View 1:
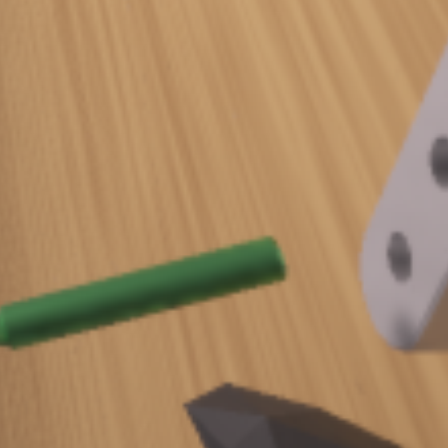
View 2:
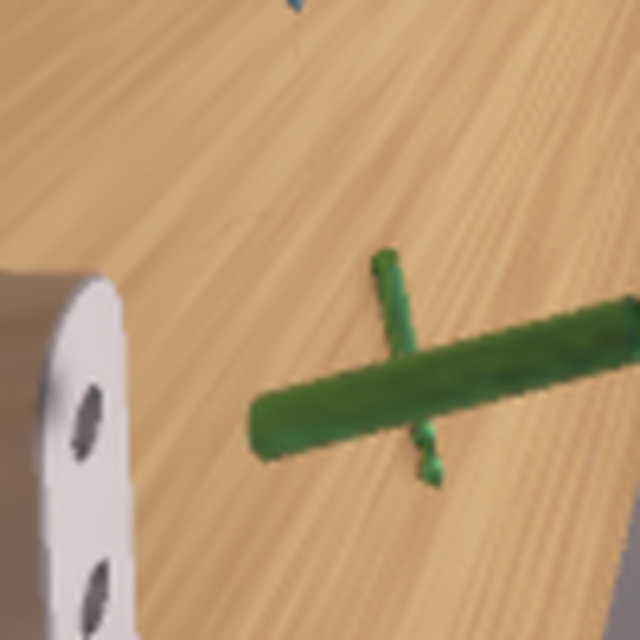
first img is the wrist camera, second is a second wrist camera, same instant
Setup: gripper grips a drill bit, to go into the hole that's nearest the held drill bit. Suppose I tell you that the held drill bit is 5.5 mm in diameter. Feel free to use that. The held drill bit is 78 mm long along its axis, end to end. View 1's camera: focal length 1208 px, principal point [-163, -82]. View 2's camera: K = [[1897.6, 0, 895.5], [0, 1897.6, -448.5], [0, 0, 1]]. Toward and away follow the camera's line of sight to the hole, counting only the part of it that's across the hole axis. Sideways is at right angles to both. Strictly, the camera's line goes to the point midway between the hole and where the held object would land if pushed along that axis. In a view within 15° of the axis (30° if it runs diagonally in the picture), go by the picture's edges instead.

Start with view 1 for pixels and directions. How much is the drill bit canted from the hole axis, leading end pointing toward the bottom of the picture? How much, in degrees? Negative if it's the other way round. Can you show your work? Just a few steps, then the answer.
Leading end at [281, 256]
30 mm back along its center line: [41, 318]
If it were straight, that would be at [35, 252]
The difference has a component of 67.6 px toward the bottom of the picture
At about 8.5 px/mm, that's 67.6 / 8.5 = 8.0 mm
Its tail end leans asin(8.0 / 30) = 15° that way, so its leading end points toward the top of the picture
So: -15

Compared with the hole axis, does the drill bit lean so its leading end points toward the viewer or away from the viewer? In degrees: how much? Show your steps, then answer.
If it were straight, the drill bit would be seen about 69° from end-on
It's seen about 83° from end-on
Its tail end leans 83 - 69 = 14° away from the viewer, so its leading end points toward the viewer
So: 14° toward
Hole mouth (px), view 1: [399, 257]
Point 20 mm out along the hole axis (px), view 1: [236, 254]
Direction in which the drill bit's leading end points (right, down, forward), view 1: [0.95, -0.29, -0.13]
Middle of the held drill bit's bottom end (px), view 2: [258, 429]
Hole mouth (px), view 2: [87, 423]
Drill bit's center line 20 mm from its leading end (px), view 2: [476, 371]
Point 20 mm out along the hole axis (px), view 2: [323, 430]
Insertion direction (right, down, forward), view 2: [-1.00, -0.03, 0.00]
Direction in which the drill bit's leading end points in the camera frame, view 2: [-0.95, 0.30, 0.12]
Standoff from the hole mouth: 14.6 mm
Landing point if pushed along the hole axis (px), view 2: [86, 424]
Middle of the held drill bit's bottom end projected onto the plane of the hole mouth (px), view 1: [399, 259]

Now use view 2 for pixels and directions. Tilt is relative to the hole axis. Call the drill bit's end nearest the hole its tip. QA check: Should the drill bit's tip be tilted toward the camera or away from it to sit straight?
The tip should be tilted 15° toward the camera.
